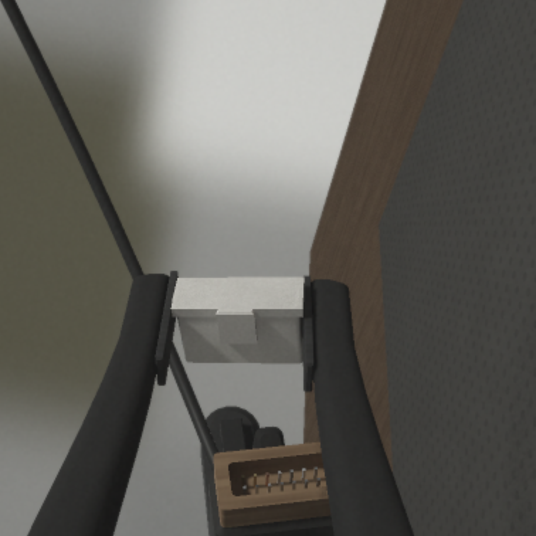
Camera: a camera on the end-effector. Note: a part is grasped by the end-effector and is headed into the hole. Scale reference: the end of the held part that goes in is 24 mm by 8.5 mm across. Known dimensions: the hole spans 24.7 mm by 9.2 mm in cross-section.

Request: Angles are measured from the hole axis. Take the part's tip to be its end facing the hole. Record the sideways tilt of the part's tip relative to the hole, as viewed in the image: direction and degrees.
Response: Right, 6°
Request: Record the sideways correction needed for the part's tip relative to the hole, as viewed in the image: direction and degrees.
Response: Left, 6°
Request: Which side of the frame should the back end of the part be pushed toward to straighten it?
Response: Right
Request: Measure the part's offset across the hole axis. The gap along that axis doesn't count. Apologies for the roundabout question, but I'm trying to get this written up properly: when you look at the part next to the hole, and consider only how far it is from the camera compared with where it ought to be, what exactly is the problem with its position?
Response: It's too close to the camera
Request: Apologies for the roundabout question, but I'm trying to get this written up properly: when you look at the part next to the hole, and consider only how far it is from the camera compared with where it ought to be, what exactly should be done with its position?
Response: Move it farther from the camera
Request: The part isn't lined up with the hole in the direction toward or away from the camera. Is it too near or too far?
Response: Too near
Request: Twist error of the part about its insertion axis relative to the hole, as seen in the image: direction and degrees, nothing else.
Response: clockwise 14°
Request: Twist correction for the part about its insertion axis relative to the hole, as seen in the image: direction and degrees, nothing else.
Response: counterclockwise 14°
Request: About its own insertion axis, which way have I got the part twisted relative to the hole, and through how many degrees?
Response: Clockwise, through 14 degrees.
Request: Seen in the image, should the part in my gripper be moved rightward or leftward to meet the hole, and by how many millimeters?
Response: Rightward, 8.8 mm
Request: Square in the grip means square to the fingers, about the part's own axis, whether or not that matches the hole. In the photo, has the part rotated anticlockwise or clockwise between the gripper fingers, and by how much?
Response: It has rotated 3° clockwise between the fingers.
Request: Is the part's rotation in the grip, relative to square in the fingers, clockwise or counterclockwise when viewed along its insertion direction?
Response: Clockwise
